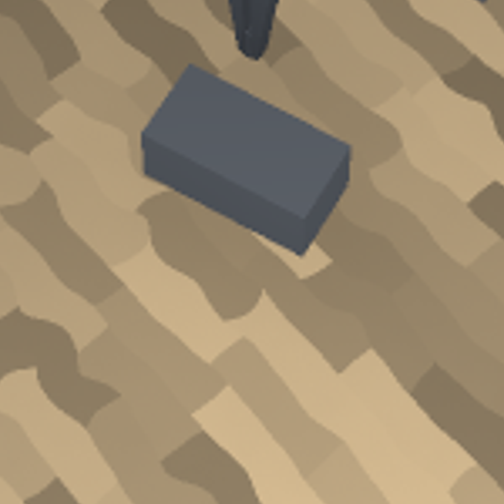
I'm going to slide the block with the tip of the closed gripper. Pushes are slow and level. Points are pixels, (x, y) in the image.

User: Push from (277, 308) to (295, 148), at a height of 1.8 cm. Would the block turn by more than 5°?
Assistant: Yes
